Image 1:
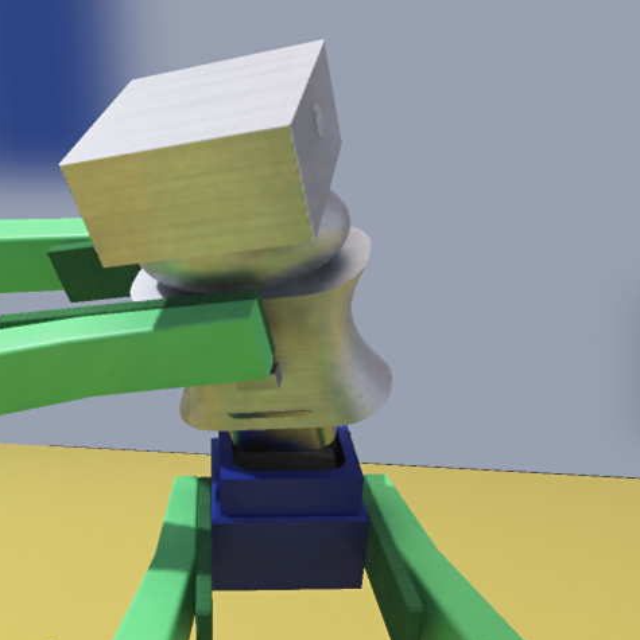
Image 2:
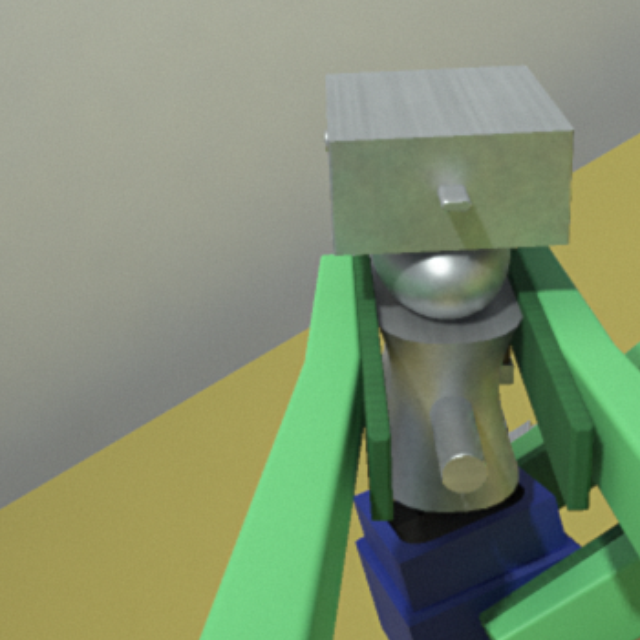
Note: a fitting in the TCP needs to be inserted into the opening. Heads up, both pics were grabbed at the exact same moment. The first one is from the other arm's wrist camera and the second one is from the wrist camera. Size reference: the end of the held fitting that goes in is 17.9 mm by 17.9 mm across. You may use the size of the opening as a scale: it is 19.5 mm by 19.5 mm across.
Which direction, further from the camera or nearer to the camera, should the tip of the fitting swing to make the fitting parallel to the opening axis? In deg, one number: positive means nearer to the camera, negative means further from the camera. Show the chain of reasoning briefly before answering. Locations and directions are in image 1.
If it were straight, the fitting would be seen about 60° from end-on
It's seen about 49° from end-on
Its back end leans 60 - 49 = 11° nearer to the camera, so its tip points further from the camera
So: 11

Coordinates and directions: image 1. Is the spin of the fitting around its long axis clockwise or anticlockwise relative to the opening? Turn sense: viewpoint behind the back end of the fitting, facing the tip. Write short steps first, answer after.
Across its tip, its midline runs from (243, 418) to (337, 415)
Matched to the opening, that would run from (243, 427) to (337, 405)
So it's rolled about 16° clockwise
So: Clockwise

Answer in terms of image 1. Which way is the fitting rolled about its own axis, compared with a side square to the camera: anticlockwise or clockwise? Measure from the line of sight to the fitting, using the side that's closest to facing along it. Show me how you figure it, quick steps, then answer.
Across its tip, its midline runs from (243, 418) to (337, 415)
Square to the camera, that would run from (243, 430) to (336, 403)
So it's rolled about 20° clockwise
So: Clockwise
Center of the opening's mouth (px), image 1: (285, 440)
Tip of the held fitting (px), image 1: (289, 416)
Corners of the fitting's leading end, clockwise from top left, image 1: (253, 387), (343, 382), (331, 450), (233, 452)
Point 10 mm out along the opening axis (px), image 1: (288, 391)
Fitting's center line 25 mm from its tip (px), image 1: (256, 299)
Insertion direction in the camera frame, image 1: [-0.01, 0.87, 0.49]
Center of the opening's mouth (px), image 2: (447, 496)
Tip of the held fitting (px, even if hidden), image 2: (440, 462)
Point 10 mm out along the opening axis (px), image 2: (429, 434)
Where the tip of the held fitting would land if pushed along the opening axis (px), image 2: (449, 494)
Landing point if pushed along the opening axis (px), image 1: (288, 441)
